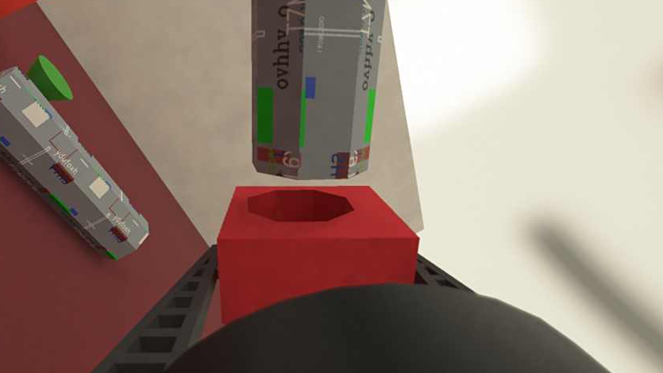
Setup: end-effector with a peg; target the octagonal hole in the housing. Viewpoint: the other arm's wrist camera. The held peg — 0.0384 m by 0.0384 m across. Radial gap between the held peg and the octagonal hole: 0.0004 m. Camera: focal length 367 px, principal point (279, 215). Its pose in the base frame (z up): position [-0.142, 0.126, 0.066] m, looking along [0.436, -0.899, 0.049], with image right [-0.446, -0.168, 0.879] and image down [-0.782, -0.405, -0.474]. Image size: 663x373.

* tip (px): (308, 165)
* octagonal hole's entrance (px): (298, 203)
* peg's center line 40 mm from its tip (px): (314, 42)
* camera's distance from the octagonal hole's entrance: 13.9 cm
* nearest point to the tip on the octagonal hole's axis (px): (299, 164)
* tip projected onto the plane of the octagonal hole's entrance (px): (306, 205)
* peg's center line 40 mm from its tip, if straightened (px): (311, 42)
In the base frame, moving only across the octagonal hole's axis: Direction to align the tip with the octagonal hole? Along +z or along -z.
-z
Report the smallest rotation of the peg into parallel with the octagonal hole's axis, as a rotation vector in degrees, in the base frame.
[0, 1, -1]
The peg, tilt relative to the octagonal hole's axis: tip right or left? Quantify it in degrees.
left, 1 degree
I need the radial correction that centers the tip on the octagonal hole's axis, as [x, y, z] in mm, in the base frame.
[3.1, -1.3, -2.2]
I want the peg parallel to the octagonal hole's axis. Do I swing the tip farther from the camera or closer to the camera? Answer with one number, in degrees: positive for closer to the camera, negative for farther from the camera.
1
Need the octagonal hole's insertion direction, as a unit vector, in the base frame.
[-0.59, -0.68, -0.43]
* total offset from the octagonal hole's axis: 4.0 mm
